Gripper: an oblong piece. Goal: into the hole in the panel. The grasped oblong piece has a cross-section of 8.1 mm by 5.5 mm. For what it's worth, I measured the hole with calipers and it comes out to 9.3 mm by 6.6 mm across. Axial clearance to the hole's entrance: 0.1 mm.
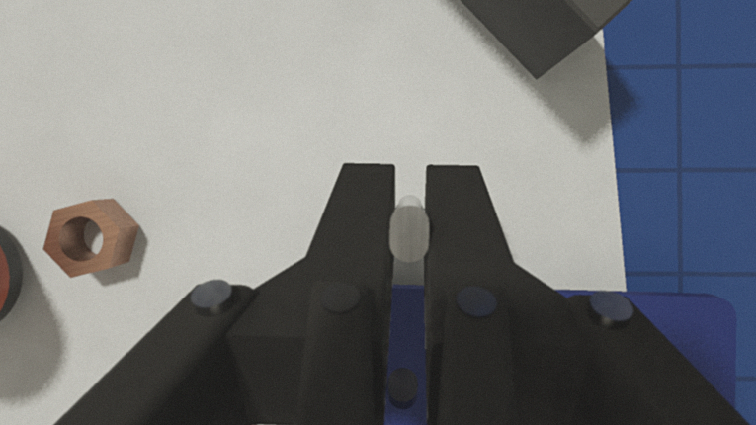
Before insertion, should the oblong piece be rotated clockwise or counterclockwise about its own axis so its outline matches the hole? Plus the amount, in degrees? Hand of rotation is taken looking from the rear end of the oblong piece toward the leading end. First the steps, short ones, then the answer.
Across its leading end, its midline runs from [397, 212] to [422, 213]
Matched to the hole, that would run from [397, 212] to [422, 213]
So it's rolled about 0°
Answer: 0°

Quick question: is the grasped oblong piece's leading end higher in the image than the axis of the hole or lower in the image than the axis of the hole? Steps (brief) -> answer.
Leading end at [409, 212], hole at [402, 388]
Gap along the axis ≈ 0.1 mm
Pushed straight in, it lands at [409, 212]
Its miss has a component of 175.7 px up in the image
Scale that way ≈ 4.51 px/mm
Offset = 175.7 / 4.51 = 39.0 mm
Answer: higher

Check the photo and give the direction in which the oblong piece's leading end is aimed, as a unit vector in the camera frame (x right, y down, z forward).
[0.04, 0.01, 1.00]

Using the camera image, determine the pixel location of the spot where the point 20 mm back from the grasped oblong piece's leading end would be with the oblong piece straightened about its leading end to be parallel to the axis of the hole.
[409, 221]
